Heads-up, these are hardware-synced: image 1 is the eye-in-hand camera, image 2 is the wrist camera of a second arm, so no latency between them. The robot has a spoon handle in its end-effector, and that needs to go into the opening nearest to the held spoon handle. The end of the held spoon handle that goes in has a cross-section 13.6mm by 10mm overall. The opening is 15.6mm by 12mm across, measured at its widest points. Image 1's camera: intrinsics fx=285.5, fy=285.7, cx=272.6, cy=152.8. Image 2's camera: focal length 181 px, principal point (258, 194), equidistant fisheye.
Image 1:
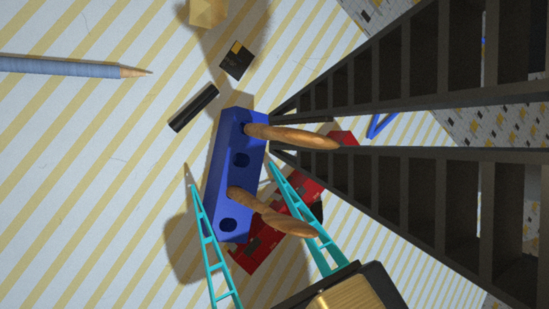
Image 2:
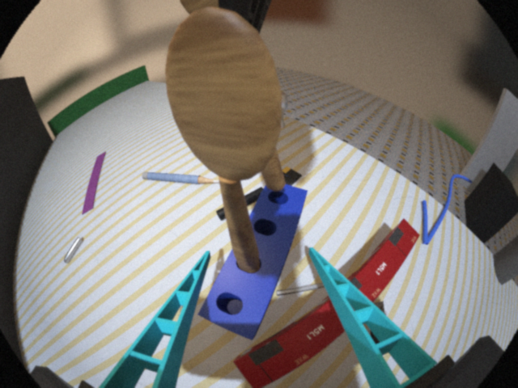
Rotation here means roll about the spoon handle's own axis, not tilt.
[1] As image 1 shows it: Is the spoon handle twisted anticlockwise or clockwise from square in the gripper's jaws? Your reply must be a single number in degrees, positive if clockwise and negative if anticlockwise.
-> 12
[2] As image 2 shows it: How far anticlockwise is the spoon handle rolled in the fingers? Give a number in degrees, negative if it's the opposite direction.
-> -12
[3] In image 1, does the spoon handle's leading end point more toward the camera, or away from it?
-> Away
